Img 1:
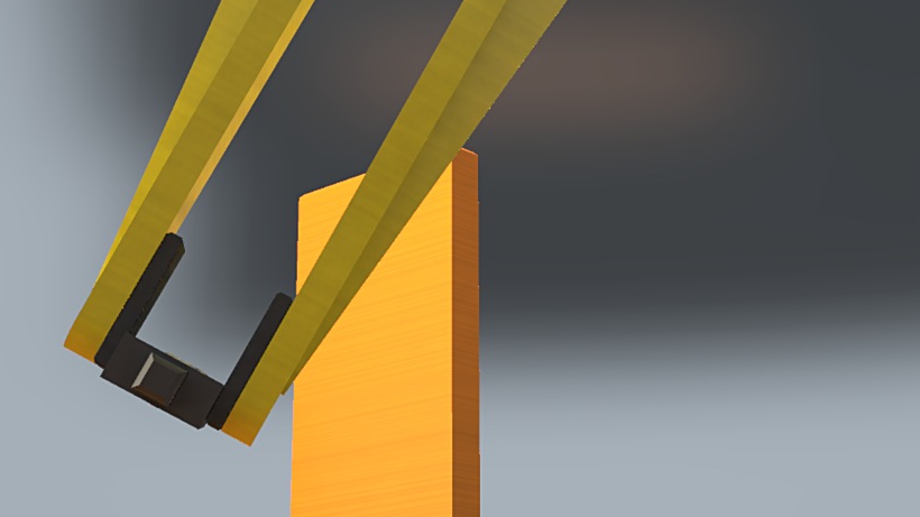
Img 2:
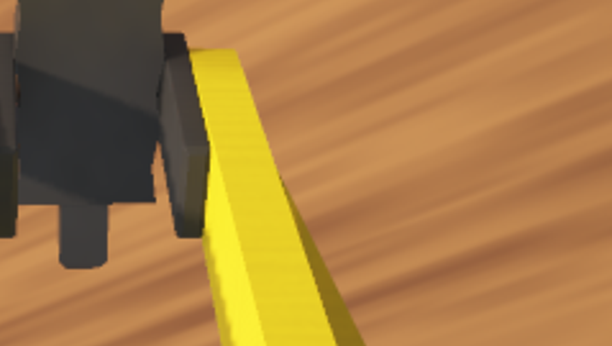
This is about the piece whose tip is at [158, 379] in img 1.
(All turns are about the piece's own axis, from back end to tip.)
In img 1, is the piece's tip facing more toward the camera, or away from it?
toward
